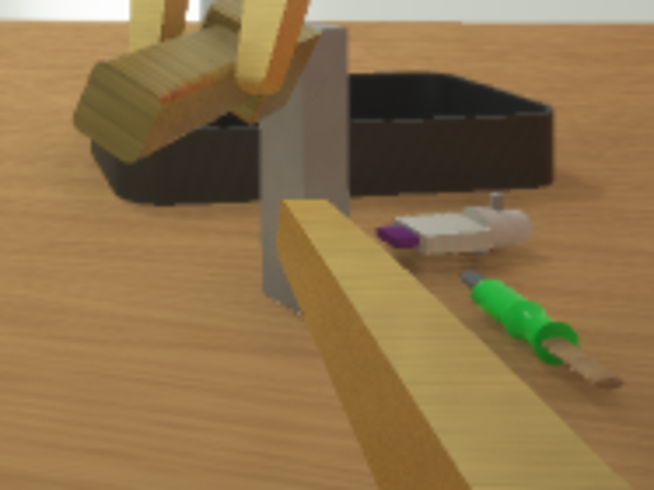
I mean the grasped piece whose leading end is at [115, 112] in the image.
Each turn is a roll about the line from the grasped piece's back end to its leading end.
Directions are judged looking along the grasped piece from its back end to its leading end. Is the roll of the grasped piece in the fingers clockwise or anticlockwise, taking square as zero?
anticlockwise

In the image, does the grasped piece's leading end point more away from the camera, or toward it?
toward

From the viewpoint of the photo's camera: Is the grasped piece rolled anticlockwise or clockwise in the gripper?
clockwise
